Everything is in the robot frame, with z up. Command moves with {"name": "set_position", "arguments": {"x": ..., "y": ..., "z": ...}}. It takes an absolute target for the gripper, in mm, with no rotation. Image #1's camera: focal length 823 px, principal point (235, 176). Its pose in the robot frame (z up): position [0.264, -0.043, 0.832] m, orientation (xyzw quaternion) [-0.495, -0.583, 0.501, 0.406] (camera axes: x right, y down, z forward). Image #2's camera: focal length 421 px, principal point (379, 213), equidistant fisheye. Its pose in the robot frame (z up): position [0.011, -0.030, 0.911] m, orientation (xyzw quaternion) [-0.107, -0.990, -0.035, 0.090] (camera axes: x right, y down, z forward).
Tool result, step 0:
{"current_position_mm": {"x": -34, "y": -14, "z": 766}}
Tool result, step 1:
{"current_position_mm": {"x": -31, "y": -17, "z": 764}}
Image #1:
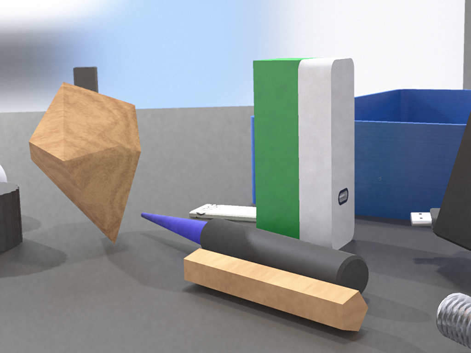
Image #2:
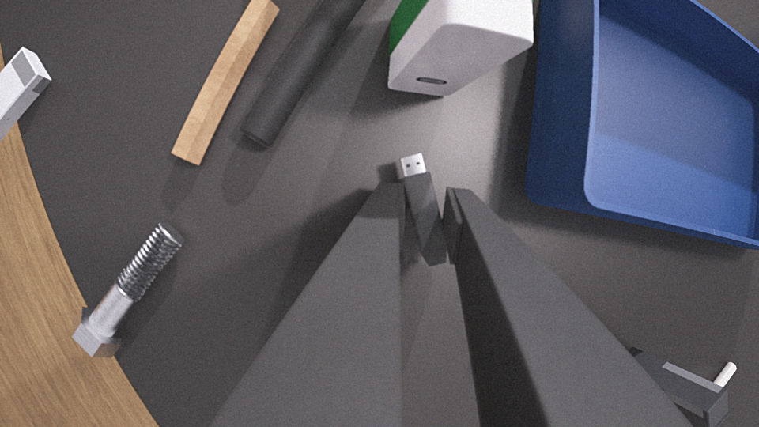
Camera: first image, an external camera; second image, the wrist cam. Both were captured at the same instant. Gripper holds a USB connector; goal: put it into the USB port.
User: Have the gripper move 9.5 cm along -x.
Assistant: {"name": "set_position", "arguments": {"x": -126, "y": -17, "z": 764}}
